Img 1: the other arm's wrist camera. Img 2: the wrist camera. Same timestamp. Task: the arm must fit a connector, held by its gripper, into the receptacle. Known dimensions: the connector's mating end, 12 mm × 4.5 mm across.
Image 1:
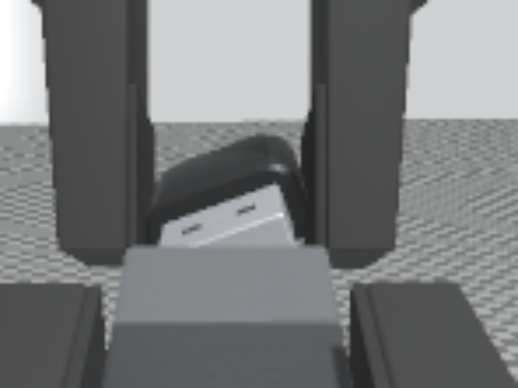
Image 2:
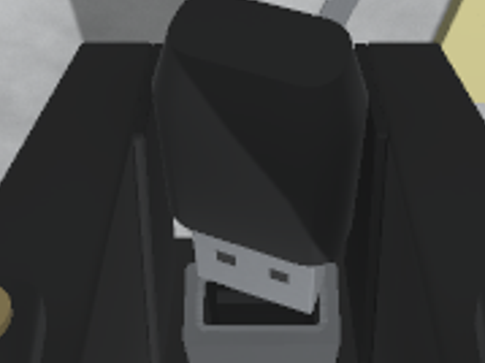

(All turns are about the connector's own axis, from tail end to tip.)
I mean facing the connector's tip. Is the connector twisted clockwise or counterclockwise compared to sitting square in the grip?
counterclockwise
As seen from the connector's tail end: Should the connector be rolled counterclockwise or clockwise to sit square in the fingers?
counterclockwise
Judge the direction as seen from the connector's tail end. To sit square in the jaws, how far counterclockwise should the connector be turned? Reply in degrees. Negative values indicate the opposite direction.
20
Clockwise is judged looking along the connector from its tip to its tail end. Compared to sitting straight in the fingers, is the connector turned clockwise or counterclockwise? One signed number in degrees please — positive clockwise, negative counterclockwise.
-20
